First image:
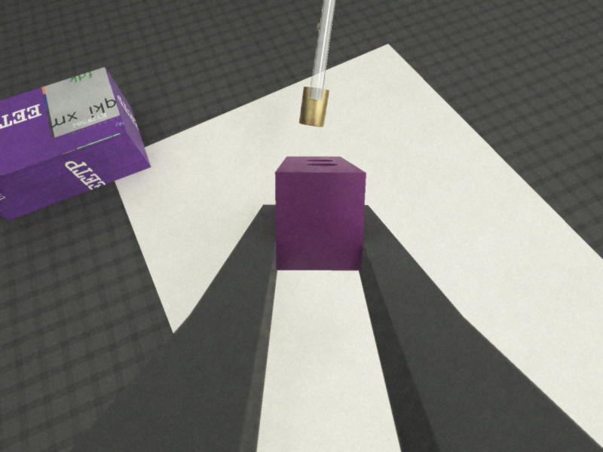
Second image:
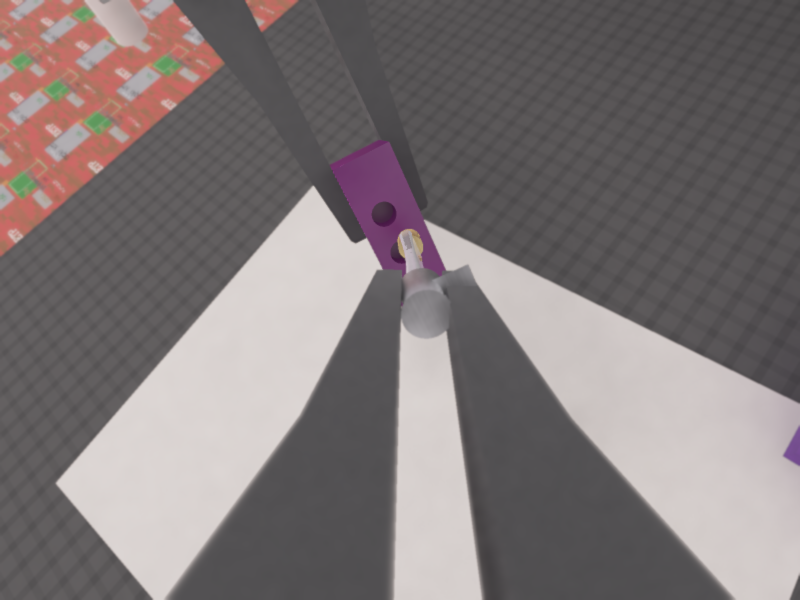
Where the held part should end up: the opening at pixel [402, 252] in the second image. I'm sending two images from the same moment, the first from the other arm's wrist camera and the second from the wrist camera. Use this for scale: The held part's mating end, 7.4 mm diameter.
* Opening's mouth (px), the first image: [319, 160]
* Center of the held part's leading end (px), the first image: [311, 125]
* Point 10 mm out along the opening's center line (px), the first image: [320, 127]
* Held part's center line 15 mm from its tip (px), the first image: [319, 69]
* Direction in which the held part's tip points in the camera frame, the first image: [-0.14, 0.94, 0.32]
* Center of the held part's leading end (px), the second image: [409, 240]
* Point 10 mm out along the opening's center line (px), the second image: [408, 259]
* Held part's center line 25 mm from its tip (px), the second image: [414, 260]
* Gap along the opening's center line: 10.5 mm
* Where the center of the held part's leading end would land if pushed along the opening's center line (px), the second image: [402, 233]
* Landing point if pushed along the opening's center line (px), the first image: [310, 162]
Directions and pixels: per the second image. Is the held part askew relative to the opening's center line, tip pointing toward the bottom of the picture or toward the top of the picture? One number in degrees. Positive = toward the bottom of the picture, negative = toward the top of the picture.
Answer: 0
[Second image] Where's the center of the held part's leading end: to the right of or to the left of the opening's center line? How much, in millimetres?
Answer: 0.1 mm right
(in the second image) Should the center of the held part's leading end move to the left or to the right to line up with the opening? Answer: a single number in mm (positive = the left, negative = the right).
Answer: 0.1
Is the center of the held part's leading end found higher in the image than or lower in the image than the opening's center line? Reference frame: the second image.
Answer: Higher
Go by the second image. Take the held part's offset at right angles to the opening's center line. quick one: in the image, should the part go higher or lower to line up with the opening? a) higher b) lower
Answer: b
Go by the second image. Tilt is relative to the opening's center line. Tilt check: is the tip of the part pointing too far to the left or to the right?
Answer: right
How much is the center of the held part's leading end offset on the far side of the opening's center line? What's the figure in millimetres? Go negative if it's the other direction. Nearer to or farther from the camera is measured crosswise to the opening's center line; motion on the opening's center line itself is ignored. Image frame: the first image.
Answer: -6.0
